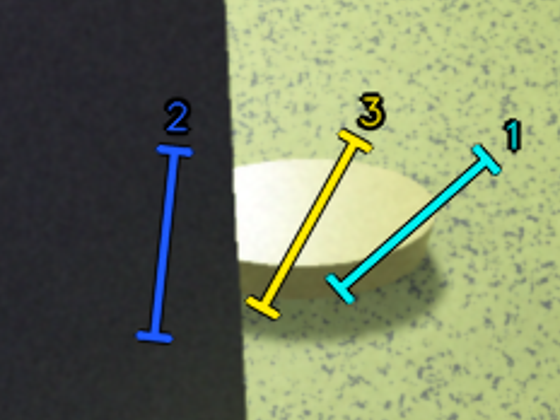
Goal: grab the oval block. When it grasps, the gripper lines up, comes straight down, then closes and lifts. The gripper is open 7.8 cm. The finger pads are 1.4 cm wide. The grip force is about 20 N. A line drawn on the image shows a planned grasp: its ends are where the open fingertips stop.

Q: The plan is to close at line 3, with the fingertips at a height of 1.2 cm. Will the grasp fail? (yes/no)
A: no
